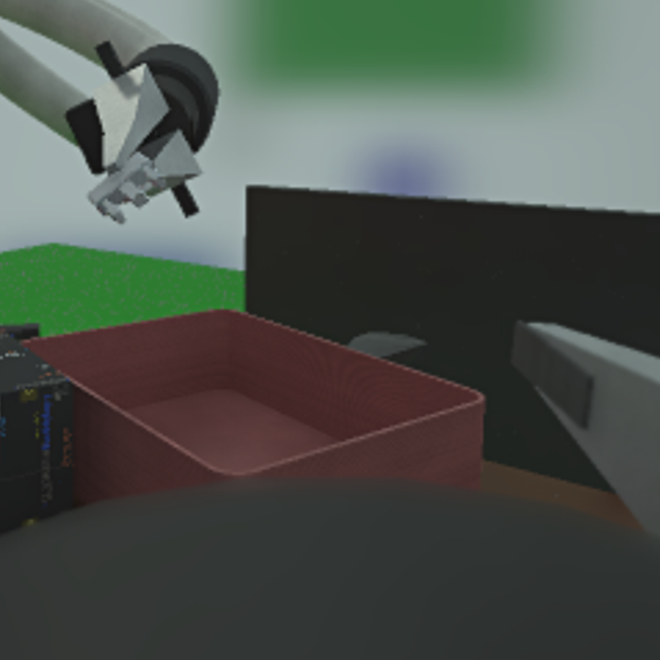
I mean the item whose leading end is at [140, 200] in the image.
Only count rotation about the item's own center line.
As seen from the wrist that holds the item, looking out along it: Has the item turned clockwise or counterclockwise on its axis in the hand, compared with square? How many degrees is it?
Clockwise, 11 degrees
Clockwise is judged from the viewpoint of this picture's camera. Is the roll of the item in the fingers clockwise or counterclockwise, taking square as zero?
Counterclockwise
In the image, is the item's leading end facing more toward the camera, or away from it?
Toward
